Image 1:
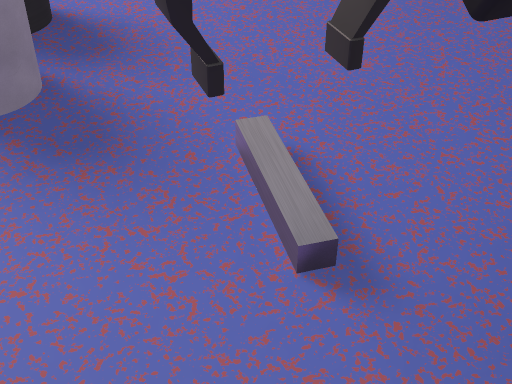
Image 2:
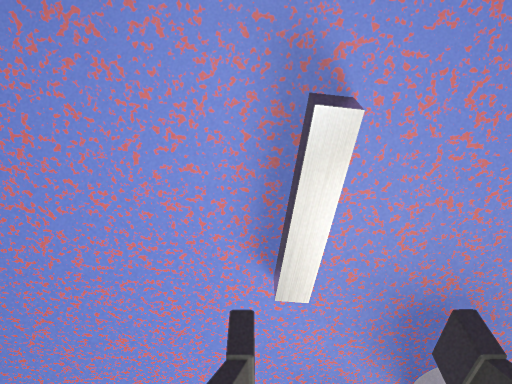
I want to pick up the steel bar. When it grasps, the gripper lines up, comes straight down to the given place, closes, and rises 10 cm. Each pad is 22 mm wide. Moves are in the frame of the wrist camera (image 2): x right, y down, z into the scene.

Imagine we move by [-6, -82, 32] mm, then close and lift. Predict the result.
It's held firmly, and lifts cleanly.

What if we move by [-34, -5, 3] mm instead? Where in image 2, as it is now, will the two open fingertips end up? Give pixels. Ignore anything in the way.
[159, 315] and [340, 315]

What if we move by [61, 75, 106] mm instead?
[346, 376] and [442, 376]

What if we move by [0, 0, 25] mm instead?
[254, 306] and [406, 306]

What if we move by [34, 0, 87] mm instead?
[311, 271] and [416, 271]

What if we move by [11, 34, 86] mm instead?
[273, 327] and [379, 327]

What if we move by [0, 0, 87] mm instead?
[254, 271] and [359, 271]
